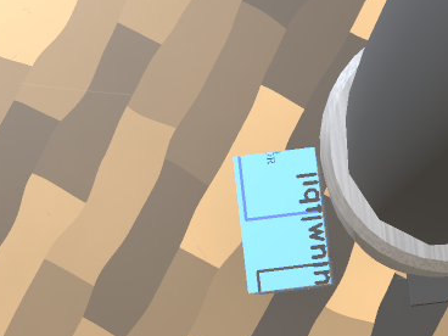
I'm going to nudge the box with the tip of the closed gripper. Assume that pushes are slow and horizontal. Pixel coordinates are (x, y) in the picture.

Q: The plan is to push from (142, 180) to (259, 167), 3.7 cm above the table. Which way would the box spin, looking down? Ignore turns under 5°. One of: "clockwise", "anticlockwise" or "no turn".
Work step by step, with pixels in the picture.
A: In the picture, it goes mostly right.
The center of mass is at (286, 225).
The push's line passes above the center of mass.
Pushing right, above the center of mass, turns it clockwise.
Answer: clockwise
